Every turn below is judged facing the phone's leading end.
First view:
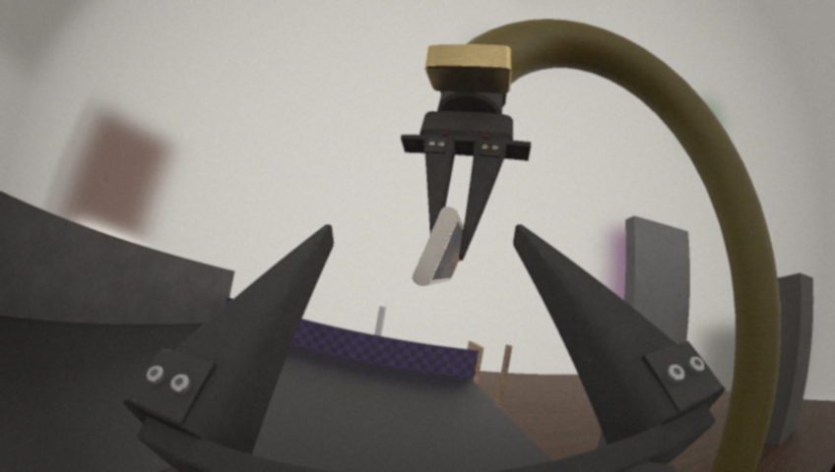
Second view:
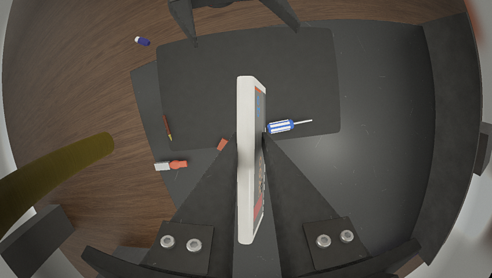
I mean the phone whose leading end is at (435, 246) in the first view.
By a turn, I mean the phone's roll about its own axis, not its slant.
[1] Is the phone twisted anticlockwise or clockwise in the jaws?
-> Clockwise

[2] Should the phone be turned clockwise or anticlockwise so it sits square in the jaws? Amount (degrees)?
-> Anticlockwise, 17°

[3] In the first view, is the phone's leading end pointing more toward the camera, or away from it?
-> Toward
